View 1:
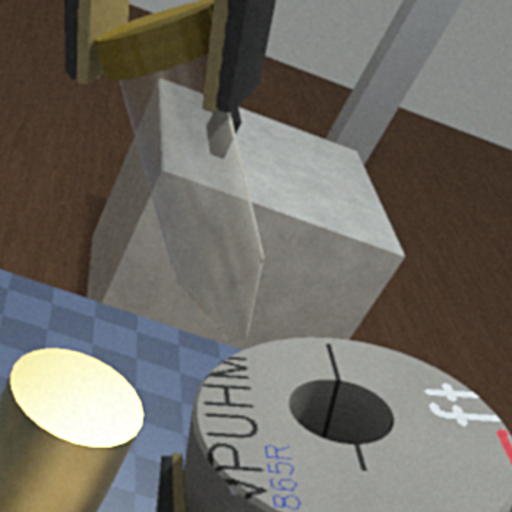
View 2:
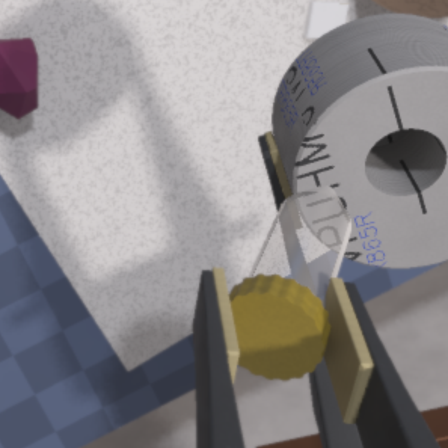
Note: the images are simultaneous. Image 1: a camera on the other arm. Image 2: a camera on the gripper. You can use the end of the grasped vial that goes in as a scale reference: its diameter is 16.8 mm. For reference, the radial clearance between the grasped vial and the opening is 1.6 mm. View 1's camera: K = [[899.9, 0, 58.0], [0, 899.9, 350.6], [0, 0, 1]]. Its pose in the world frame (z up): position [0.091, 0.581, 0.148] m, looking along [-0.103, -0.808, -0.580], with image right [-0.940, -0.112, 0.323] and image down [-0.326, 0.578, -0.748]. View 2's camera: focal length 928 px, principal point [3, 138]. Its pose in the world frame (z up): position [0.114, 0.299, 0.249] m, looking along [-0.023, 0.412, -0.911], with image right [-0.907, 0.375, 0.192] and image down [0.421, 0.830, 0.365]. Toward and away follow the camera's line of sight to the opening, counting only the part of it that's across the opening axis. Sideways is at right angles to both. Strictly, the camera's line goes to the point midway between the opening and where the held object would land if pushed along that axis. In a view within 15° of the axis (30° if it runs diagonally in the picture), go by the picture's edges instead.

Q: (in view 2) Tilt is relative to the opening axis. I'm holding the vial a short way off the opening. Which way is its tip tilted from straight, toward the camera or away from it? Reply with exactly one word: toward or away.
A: away
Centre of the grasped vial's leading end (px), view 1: [237, 336]
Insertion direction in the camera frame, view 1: [-0.02, 0.81, 0.58]
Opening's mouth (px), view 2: [405, 163]
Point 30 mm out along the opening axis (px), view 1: [375, 277]
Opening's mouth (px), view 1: [340, 410]
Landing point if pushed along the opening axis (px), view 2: [316, 169]
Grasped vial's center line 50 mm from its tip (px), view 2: [280, 306]
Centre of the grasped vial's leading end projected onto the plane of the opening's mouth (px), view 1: [229, 384]
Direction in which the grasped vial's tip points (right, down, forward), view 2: [0.46, -0.42, 0.78]
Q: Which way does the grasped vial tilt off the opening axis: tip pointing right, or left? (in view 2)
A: Right
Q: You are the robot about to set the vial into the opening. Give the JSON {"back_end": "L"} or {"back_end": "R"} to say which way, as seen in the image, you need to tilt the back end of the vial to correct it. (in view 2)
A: {"back_end": "R"}
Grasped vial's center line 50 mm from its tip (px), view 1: [171, 82]
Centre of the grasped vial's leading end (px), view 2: [325, 192]
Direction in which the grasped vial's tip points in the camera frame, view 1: [0.31, 0.86, 0.40]
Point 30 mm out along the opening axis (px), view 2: [442, 228]
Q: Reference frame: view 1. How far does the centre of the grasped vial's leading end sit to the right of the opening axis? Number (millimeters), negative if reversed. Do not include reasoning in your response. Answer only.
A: -21.9
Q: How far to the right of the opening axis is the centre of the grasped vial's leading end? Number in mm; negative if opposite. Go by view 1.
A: -21.9
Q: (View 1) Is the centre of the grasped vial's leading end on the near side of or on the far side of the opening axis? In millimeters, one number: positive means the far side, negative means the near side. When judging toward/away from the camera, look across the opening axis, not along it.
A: 0.8
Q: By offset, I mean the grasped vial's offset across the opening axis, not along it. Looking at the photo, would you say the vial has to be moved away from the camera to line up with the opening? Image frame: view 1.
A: No
